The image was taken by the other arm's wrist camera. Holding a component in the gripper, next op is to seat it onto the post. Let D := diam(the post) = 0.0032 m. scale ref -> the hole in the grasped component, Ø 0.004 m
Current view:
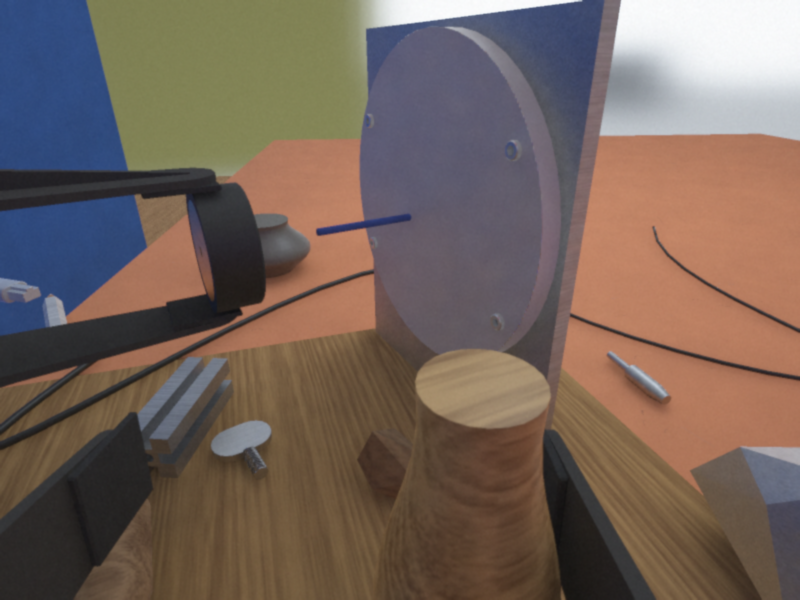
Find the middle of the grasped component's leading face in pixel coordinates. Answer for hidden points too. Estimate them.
(248, 244)
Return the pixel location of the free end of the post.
(316, 232)
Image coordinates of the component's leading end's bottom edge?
(260, 302)
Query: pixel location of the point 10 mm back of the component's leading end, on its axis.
(221, 248)
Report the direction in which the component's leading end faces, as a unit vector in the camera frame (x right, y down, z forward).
[0.87, -0.22, 0.45]
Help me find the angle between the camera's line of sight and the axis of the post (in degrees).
72
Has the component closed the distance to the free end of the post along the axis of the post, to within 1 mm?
No
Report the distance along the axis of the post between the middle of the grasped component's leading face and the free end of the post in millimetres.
27.4 mm
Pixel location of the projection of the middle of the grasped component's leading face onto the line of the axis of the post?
(248, 243)
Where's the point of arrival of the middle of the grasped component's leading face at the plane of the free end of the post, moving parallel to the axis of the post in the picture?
(316, 232)
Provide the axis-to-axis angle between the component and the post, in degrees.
0
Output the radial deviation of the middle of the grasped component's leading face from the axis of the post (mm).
0.1
